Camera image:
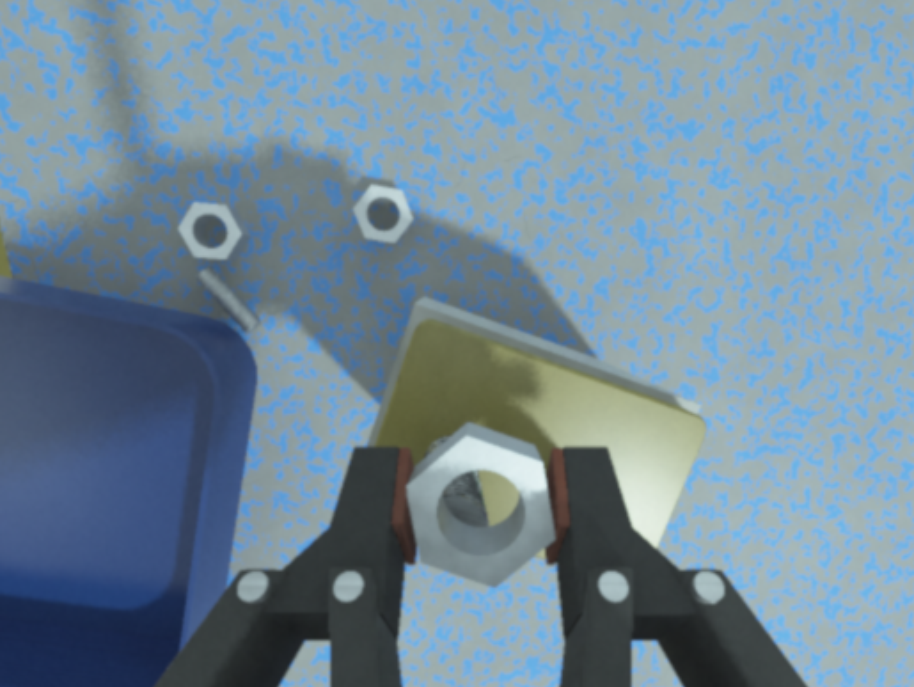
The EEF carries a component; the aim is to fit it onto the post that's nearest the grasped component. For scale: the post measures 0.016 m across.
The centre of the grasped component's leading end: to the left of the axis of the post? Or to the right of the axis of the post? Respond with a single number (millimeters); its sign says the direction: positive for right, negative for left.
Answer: 7
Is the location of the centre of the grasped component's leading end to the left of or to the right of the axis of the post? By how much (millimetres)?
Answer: right, 7 mm
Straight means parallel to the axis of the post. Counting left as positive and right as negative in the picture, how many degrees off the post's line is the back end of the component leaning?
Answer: 4°
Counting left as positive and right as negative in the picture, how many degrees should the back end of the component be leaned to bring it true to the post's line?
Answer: -4°
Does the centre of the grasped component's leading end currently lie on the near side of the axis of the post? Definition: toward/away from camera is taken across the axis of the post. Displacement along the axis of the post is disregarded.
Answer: yes
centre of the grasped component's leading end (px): (480, 489)
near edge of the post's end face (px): (450, 499)
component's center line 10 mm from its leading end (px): (480, 506)
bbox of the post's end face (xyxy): [421, 498, 487, 560]
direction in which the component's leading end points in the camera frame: [0.00, -0.09, 1.00]
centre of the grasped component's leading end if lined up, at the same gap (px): (455, 536)
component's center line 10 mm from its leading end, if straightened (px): (485, 509)
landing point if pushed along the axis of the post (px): (479, 484)
